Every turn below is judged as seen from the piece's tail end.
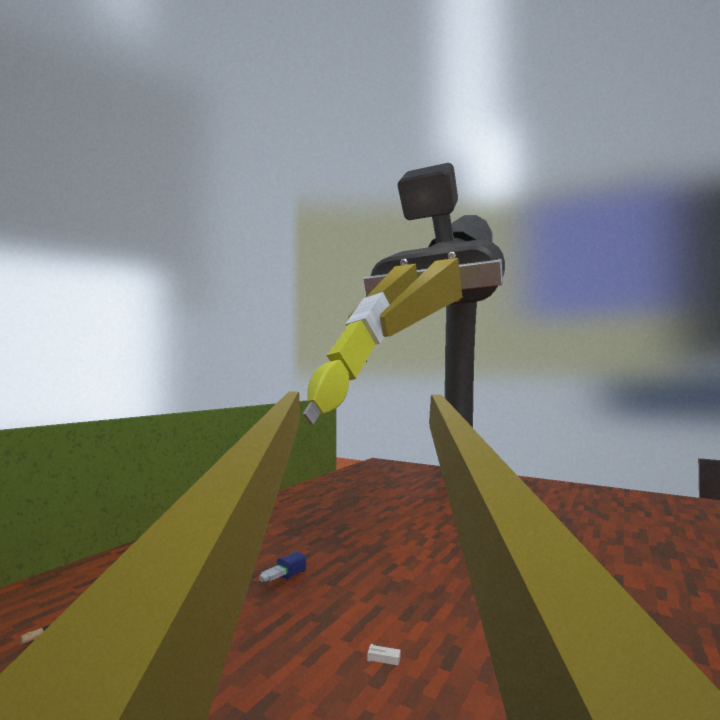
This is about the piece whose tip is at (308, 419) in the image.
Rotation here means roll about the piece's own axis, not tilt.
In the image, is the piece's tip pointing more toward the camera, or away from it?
toward
